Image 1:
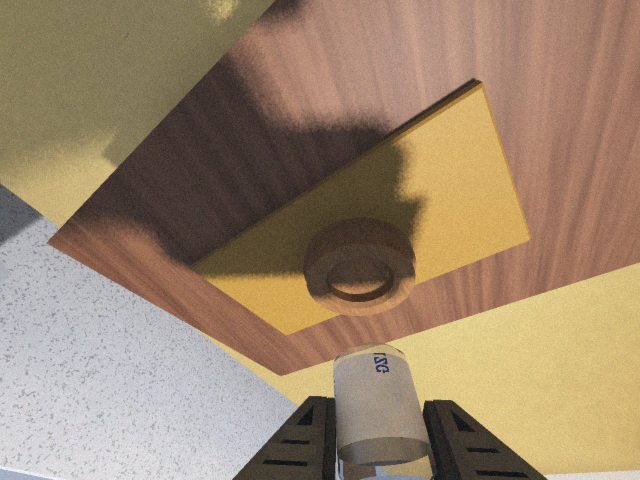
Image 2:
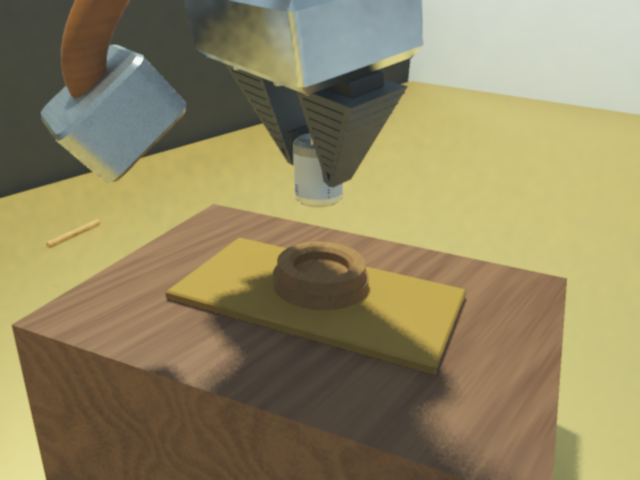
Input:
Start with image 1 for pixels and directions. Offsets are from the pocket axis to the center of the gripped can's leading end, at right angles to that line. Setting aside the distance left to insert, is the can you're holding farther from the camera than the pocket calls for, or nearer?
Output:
Nearer

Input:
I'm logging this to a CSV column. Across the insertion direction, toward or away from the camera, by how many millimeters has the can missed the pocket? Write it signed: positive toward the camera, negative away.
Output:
4

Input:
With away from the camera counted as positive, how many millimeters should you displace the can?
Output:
4 mm

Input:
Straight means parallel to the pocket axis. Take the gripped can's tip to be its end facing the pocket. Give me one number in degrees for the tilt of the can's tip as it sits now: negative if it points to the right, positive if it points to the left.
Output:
+2.6°

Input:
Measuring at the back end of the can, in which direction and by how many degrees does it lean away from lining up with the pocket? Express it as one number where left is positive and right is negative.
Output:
-2.6°
